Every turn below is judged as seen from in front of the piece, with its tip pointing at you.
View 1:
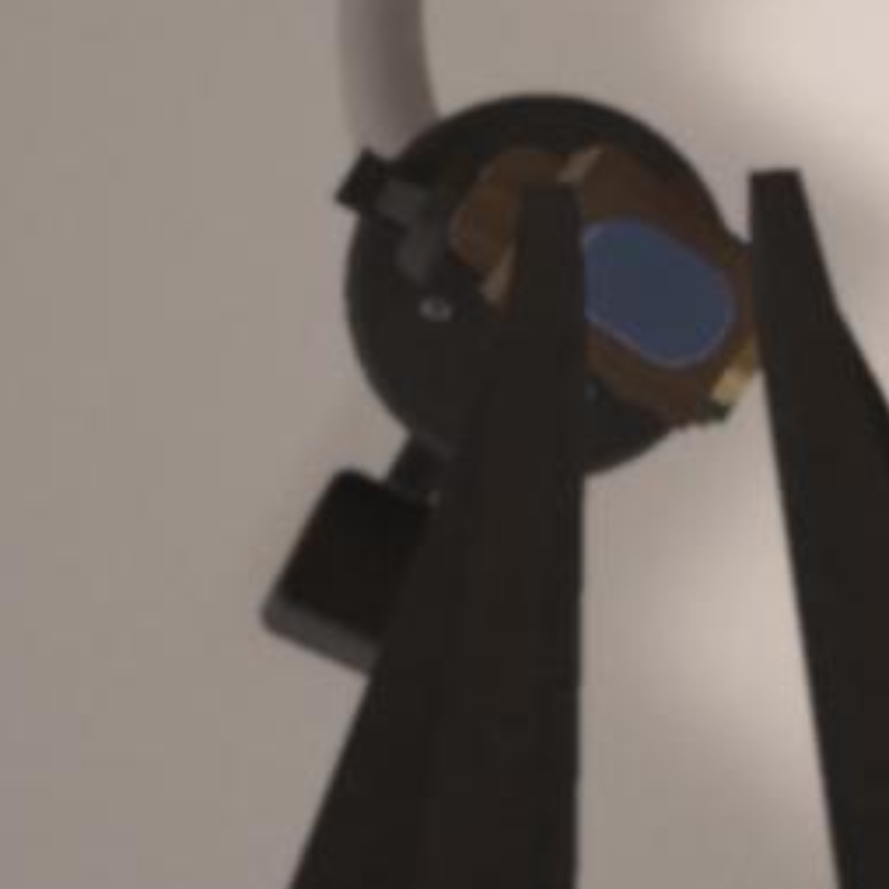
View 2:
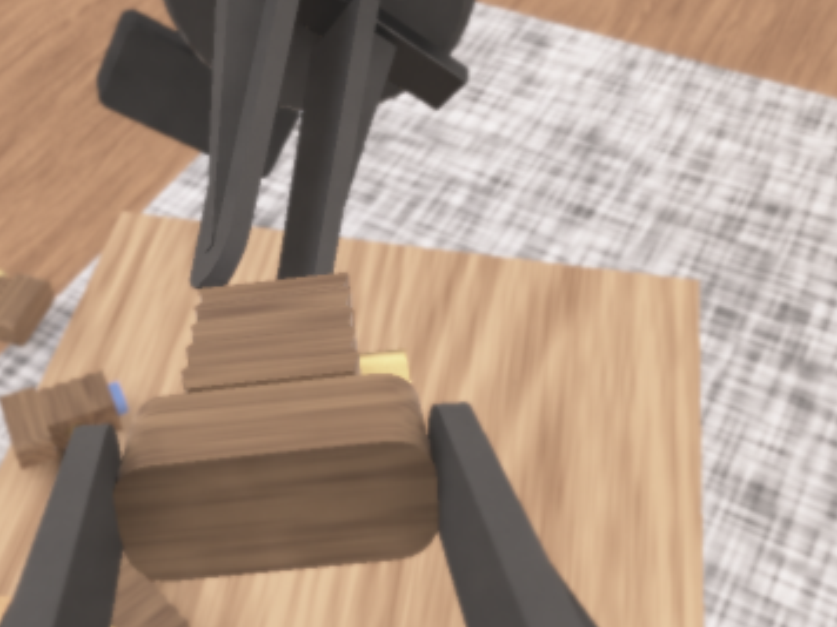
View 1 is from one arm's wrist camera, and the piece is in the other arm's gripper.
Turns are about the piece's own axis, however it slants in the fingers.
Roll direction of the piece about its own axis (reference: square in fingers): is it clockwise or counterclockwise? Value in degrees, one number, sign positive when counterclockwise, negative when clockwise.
-4

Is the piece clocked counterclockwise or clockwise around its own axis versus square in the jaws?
Clockwise
